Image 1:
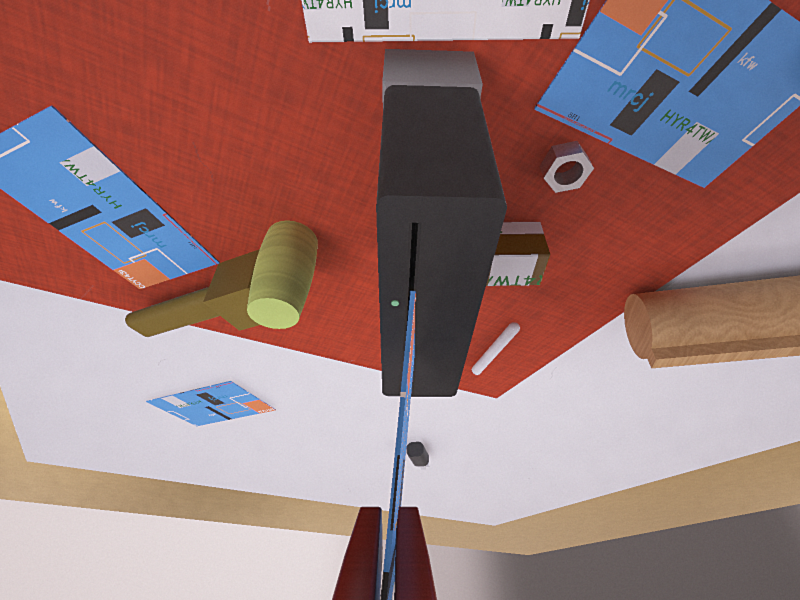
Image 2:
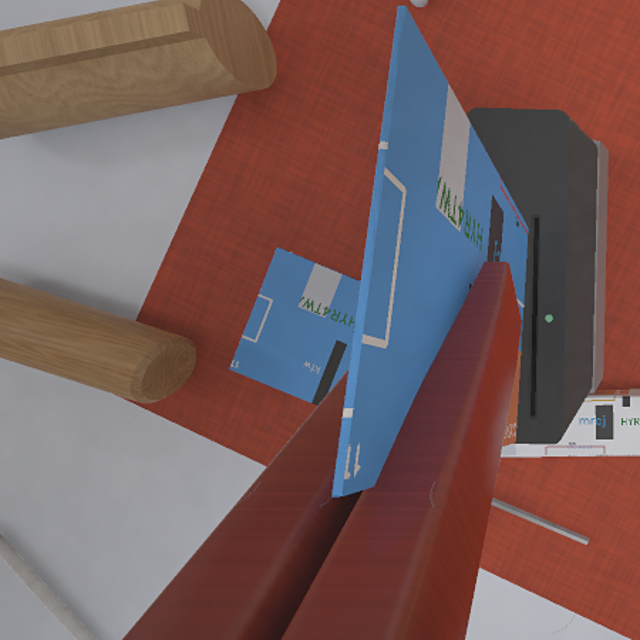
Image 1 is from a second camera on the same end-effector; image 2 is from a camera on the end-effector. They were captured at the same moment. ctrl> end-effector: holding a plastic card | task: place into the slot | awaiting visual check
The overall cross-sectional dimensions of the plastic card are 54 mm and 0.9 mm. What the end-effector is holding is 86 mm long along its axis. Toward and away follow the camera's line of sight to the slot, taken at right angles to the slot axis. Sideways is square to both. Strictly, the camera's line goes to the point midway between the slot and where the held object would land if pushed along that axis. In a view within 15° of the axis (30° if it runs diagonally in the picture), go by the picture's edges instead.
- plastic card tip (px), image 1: [412, 333]
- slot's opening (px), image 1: [410, 302]
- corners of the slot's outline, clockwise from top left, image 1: [411, 228], [418, 228], [409, 354], [405, 354]
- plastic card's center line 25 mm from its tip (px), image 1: [403, 438]
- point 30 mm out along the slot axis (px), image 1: [411, 408]
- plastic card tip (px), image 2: [520, 330]
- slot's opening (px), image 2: [534, 317]
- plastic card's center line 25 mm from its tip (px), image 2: [498, 314]
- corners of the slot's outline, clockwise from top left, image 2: [533, 220], [538, 220], [534, 413], [529, 413]
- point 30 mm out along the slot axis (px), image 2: [497, 337]
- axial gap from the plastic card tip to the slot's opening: 10.9 mm
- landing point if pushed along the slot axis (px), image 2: [532, 323]
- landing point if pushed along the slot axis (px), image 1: [412, 299]
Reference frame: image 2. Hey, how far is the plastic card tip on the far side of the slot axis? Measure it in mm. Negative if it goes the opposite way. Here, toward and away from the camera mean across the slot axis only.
1.2
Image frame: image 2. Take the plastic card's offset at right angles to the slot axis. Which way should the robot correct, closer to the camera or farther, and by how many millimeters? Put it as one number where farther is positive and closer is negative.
-1.2 mm
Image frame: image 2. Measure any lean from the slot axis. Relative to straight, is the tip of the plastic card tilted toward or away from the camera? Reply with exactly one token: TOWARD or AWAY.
AWAY
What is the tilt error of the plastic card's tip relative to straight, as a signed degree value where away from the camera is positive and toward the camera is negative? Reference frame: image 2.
+13.5°
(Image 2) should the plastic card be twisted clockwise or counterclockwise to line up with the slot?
clockwise
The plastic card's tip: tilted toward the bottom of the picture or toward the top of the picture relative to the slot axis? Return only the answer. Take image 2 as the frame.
down
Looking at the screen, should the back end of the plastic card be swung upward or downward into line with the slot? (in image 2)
downward
